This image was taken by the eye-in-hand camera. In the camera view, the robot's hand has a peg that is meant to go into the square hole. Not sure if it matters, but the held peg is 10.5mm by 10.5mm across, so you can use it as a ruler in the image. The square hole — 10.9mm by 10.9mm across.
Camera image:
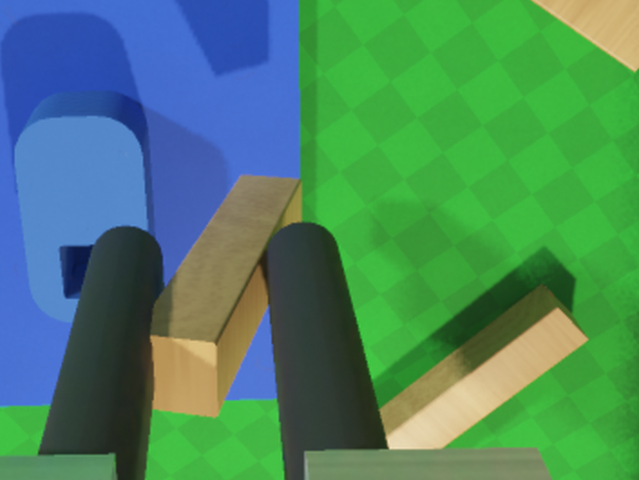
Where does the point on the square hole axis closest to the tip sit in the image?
[85, 294]
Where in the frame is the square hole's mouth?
[91, 271]
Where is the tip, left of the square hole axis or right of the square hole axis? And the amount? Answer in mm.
30 mm right
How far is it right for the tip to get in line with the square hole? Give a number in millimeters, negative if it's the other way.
-30
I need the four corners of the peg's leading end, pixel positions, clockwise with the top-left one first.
[239, 174], [301, 178], [301, 236], [240, 231]
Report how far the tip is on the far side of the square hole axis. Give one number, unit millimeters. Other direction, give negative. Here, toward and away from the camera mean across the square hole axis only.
-20
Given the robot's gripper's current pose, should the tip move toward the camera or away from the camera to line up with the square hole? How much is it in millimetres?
20 mm away
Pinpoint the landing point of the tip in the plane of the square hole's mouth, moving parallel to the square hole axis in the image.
[268, 186]
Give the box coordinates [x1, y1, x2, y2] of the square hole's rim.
[58, 244, 122, 299]
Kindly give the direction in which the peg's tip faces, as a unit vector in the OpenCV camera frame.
[0.27, -0.40, 0.88]
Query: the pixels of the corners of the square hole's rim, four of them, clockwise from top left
[58, 245], [118, 244], [122, 297], [64, 299]
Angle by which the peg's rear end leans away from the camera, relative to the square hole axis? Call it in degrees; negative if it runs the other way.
+2
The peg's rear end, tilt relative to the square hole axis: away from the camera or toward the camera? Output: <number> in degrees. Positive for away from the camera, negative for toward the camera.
+2
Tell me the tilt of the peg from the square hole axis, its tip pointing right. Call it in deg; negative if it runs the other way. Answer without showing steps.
+15
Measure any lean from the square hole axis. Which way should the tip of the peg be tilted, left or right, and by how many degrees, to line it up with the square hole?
Left, 15 degrees
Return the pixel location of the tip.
[270, 205]
